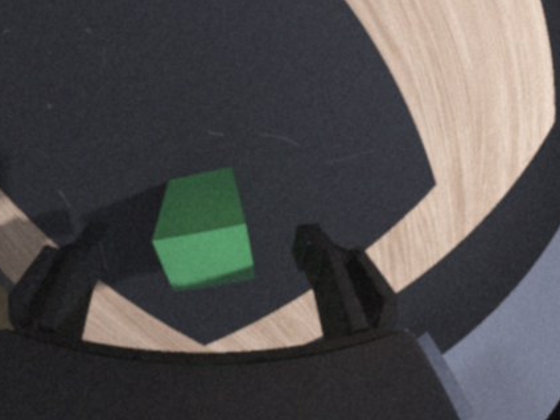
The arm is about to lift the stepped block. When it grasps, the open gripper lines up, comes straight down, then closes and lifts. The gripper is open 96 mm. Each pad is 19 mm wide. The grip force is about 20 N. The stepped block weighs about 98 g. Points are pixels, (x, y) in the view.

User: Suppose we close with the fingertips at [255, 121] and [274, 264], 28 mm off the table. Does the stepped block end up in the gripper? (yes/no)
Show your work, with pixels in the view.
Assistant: Way in: clear.
Between the pads: nothing. They close 6 mm to the side of it.
Answer: no
